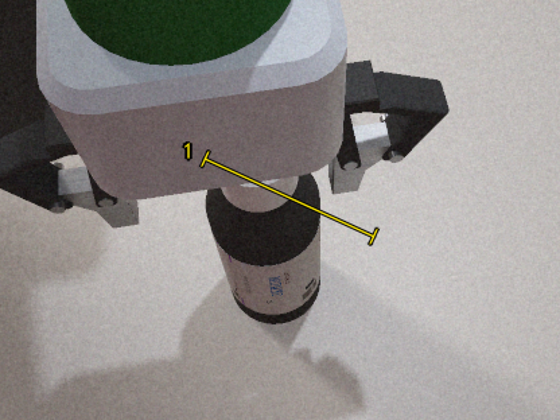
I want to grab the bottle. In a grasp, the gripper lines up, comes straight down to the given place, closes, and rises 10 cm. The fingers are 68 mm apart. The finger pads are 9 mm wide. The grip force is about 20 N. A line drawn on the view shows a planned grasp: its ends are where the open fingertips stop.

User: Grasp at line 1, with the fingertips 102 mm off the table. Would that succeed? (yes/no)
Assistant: yes
